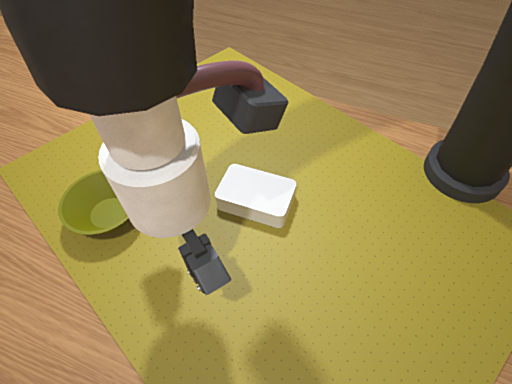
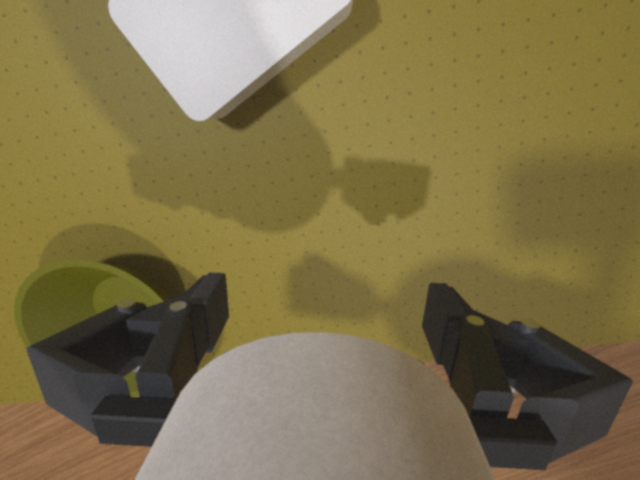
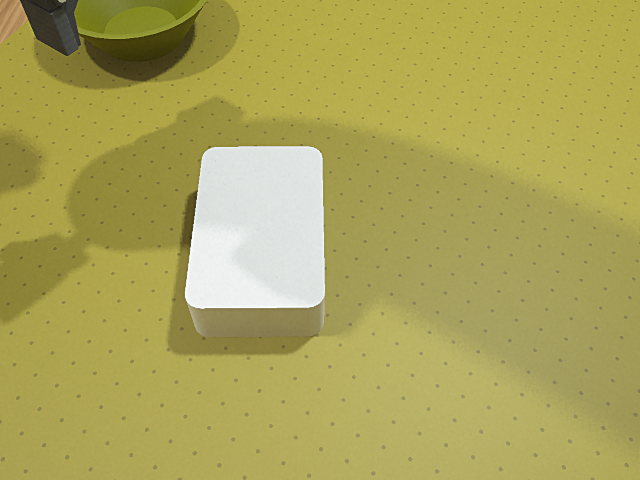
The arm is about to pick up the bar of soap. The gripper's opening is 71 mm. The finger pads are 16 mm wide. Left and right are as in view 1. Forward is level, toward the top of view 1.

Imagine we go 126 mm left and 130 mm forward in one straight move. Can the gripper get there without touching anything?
Yes
